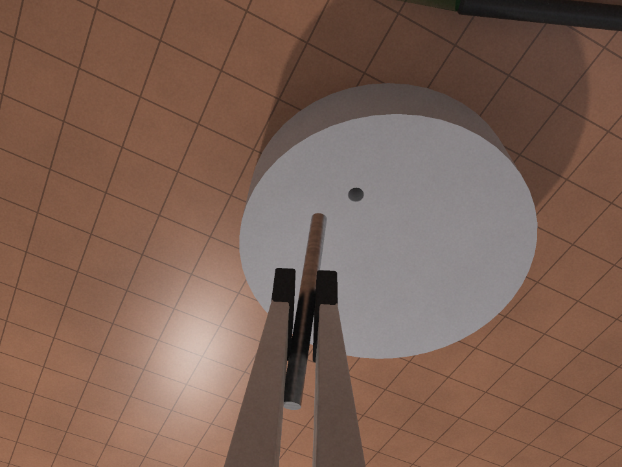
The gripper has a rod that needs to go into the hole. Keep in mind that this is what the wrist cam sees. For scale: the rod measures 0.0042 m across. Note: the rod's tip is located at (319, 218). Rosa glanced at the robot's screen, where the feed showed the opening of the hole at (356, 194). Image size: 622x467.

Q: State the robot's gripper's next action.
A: Tilt the rod's tail end 6 degrees right and 17 degrees to the near side, pivoting on its tip. Move the rod 10.6 mm right and 4.4 mm to the far side. Then slide it straight in.

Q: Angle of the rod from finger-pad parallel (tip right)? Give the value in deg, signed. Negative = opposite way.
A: 5
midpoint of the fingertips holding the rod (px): (305, 291)
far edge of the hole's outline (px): (356, 201)
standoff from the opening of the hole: 19.9 mm
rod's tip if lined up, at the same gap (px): (359, 231)
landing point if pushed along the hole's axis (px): (320, 182)
